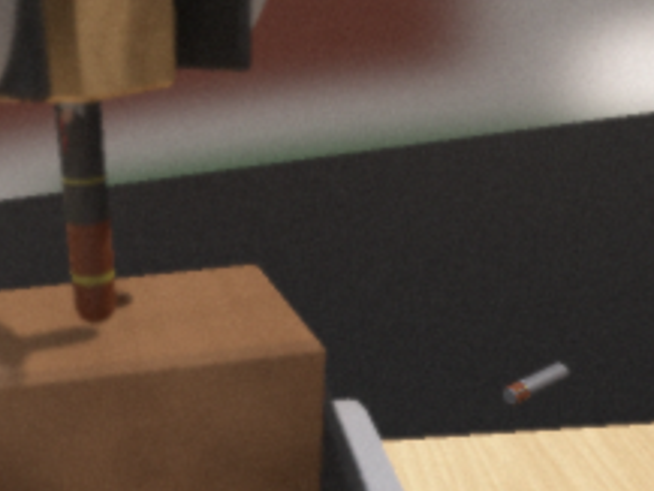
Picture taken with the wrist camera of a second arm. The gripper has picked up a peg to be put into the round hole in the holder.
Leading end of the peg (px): (97, 321)
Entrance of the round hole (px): (108, 300)
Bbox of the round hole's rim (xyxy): [85, 291, 131, 309]
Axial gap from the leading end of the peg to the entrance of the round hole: 0.11 cm
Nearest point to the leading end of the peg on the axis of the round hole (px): (107, 290)
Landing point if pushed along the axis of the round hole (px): (98, 331)
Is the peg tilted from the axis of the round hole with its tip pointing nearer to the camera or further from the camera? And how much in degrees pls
3° further
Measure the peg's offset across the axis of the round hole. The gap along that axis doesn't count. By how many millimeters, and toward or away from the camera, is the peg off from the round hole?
8.0 mm toward the camera.
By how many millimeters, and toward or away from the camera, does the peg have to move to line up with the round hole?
8.0 mm away from the camera.
